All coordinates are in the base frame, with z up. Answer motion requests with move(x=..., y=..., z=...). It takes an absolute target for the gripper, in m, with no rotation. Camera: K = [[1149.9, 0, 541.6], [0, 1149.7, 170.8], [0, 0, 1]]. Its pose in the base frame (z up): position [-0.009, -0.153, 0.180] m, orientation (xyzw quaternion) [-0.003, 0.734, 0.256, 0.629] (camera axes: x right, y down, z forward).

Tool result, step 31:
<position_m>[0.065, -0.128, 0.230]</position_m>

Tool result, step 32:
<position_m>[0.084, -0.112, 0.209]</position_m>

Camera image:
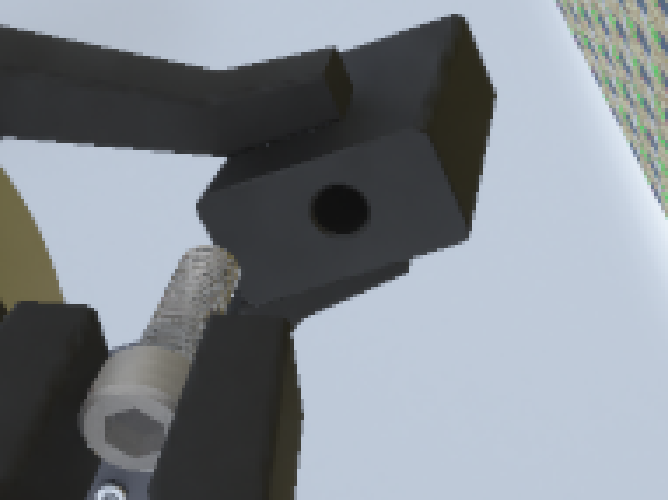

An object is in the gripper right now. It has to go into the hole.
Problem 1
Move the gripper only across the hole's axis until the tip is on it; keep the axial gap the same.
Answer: move(x=0.083, y=-0.102, z=0.205)

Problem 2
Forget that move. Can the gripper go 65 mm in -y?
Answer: move(x=0.084, y=-0.177, z=0.209)
